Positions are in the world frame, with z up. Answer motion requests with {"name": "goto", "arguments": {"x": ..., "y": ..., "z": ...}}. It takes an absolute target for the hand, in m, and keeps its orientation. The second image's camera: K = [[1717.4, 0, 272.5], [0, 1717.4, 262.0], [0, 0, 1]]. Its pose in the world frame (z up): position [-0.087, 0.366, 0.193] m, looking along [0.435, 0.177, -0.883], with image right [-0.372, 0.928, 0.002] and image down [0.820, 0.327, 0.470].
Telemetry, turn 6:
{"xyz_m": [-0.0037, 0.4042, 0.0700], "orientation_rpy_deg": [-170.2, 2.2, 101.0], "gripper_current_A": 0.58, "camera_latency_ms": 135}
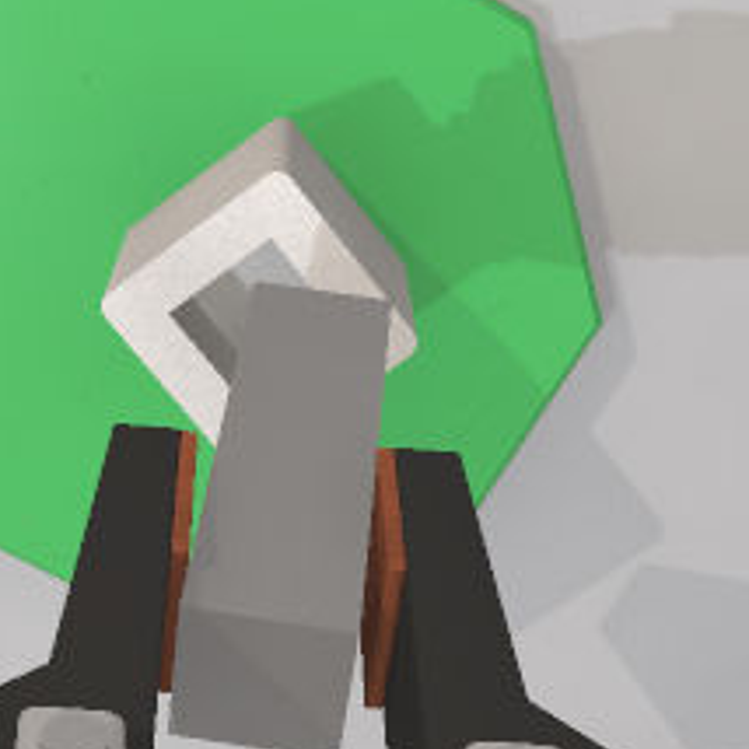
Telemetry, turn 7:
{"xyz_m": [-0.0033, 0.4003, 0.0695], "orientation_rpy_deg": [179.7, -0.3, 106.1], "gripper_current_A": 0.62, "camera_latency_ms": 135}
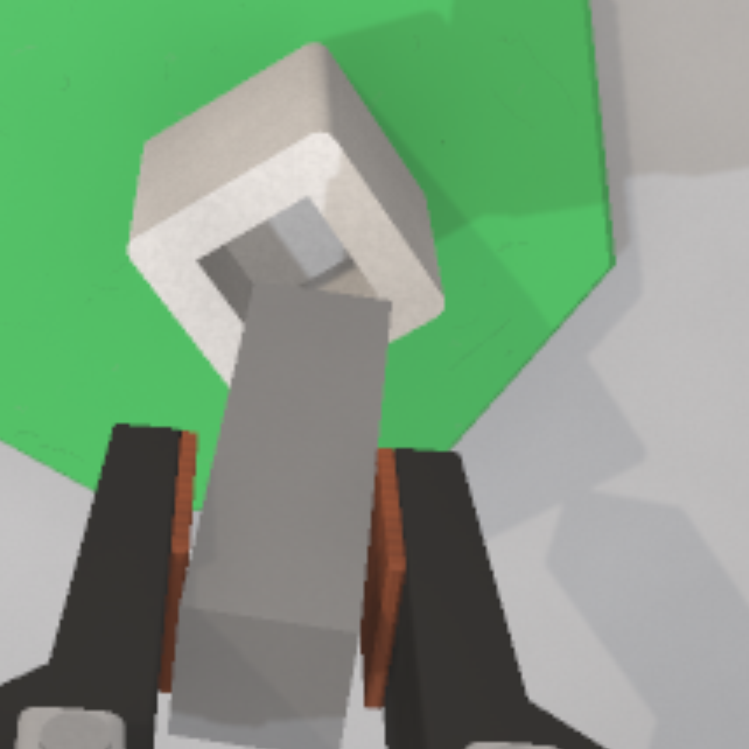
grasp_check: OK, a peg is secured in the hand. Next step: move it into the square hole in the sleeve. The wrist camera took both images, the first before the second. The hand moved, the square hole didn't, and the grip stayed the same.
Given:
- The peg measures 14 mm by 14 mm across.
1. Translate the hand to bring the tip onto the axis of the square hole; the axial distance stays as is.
{"name": "goto", "arguments": {"x": -0.0044, "y": 0.3969, "z": 0.0695}}

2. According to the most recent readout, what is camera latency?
135 ms
